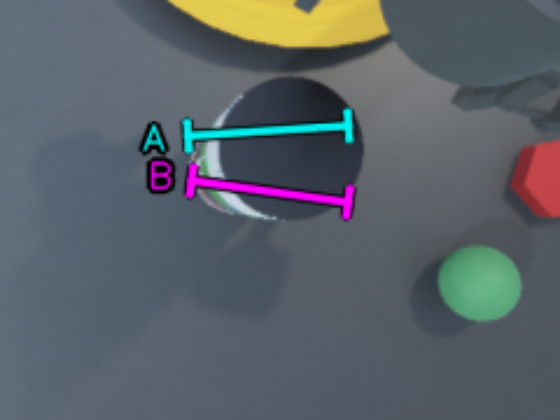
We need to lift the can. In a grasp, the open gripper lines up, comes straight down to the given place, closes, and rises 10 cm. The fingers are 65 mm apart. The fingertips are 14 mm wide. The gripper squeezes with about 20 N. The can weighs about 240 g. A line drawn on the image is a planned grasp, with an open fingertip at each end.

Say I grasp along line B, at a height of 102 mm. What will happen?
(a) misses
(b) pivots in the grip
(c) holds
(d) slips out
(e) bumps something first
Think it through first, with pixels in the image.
Open fingertips: [191, 180] and [348, 202]
Way in: clear.
The fingers overlap it by 32 mm from their tips.
Width at the pads: 49 mm
Once gripped, the pads press on it about 20° from head-on.
Weight: about 240 g
Center of mass: [258, 159], 16 mm horizontally from the middle of where it's gripped
The pads can hold that.
Answer: c
